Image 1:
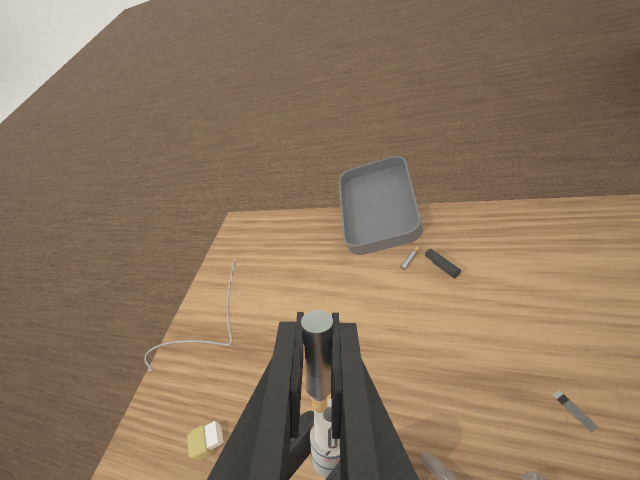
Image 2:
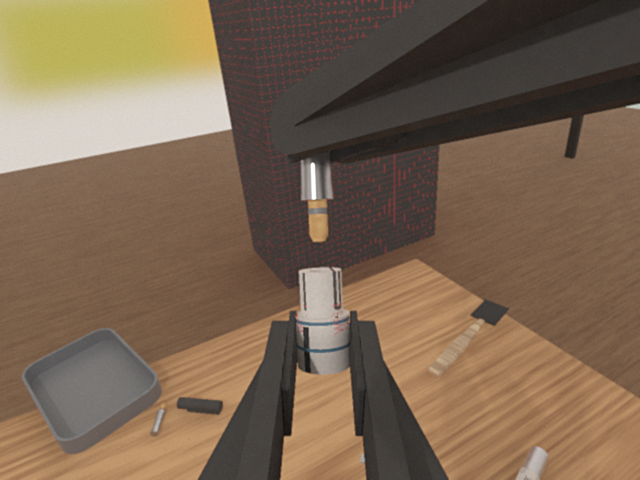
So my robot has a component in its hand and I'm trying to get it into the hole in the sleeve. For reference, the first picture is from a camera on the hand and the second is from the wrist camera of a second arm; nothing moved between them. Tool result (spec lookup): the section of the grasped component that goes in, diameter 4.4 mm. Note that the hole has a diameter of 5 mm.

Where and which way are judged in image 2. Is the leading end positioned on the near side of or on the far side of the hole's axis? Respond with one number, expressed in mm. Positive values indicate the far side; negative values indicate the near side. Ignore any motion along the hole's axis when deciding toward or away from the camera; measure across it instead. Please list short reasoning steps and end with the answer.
Image 2: leading end at x=319, y=241, hole at x=320, y=270
Image 1: leading end at x=319, y=408, hole at x=331, y=414
Let g be the gap along the axis, d the offset away from image 2's camera, and s the offset to the right in image 2
s ≈ 0.1 mm
In image 2 it looks 6.9 mm out along the axis: 0.99 g + 0.12 d = 6.9
In image 1 it looks -3.2 mm across the axis (right is positive): 0.71 d + 0.7 s = -3.2
Solving: g = 7.5 mm, d = -4.6 mm
So: -4.6
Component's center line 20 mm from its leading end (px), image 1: x=318, y=360
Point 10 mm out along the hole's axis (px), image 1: x=330, y=392
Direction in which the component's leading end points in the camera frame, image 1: [0.02, 0.84, 0.54]
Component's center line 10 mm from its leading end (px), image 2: x=317, y=199
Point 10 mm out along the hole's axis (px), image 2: x=318, y=230
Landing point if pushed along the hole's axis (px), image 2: x=320, y=272
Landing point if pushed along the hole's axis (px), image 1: x=320, y=424
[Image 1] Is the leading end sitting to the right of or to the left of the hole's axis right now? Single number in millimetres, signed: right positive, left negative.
-3.3
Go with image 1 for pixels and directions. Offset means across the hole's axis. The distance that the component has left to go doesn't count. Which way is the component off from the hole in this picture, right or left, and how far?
Left, 3.3 mm
